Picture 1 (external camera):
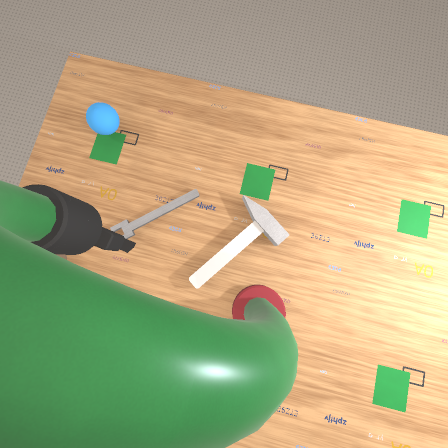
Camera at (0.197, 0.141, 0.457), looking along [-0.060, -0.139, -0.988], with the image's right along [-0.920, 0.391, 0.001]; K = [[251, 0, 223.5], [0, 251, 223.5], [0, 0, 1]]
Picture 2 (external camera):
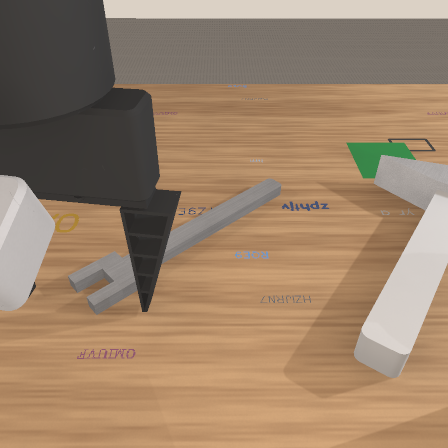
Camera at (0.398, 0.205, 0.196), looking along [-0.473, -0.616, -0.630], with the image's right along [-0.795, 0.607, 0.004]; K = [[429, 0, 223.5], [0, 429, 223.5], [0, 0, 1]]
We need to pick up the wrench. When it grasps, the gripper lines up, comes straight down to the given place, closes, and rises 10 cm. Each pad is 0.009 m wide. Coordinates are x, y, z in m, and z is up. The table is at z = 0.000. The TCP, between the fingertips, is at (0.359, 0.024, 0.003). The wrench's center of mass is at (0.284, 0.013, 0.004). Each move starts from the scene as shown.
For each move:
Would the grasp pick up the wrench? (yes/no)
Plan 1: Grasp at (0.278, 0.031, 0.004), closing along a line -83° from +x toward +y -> yes
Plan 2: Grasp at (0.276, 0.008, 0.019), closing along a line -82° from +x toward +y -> no
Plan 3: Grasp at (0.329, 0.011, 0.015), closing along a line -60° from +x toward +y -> no
